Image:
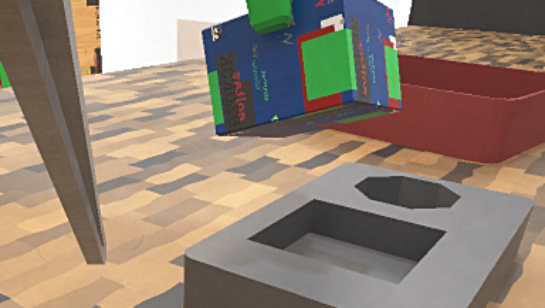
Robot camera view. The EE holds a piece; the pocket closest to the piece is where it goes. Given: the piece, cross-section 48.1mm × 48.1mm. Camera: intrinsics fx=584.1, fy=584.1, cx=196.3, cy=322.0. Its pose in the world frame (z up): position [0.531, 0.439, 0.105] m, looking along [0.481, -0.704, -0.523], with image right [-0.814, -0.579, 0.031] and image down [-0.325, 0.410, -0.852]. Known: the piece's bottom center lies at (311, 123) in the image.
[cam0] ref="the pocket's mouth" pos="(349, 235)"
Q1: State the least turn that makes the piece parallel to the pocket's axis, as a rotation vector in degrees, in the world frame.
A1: [-11, -21, 0]

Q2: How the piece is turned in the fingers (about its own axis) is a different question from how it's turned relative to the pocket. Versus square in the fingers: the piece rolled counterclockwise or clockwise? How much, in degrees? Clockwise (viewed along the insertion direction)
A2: clockwise, 7°

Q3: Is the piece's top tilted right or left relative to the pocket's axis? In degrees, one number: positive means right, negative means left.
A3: -15

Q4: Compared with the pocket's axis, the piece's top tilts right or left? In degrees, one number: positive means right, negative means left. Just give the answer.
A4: -15

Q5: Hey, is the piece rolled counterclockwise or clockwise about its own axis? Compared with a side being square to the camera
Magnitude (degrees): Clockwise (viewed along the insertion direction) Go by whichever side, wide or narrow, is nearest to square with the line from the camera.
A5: clockwise, 24°

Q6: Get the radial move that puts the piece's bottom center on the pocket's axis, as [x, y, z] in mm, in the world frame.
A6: [-20.8, 0.7, 0.0]

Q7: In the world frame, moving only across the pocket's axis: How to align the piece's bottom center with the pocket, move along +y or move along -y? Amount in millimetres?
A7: +y, 1 mm

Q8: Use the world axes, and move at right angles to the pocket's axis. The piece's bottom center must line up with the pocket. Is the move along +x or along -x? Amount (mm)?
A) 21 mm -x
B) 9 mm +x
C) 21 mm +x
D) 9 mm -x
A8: A

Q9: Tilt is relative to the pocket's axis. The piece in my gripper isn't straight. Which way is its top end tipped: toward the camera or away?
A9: Away from the camera.

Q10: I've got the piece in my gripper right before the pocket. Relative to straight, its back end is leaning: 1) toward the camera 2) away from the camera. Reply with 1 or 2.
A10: 2

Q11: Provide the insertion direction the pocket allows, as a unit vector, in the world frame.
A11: [0.00, 0.00, -1.00]

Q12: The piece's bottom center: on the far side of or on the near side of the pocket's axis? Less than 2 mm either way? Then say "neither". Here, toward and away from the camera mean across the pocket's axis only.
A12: far side

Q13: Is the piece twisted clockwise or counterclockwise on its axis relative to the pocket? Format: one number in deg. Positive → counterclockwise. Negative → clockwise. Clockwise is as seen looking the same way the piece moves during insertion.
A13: 1

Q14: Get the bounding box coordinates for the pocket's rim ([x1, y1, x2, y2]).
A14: [246, 198, 447, 284]

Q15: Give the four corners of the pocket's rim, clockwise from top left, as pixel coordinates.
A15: (246, 239), (314, 198), (447, 231), (398, 284)

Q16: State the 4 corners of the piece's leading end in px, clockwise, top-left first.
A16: (218, 135), (352, 102), (400, 111), (281, 138)

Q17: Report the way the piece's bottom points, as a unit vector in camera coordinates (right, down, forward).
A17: [0.15, 0.97, 0.18]

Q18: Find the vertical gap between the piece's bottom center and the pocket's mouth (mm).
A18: 36 mm

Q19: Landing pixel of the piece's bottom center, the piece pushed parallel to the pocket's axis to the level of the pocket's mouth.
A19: (298, 220)

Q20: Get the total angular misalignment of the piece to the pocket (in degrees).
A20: 24°
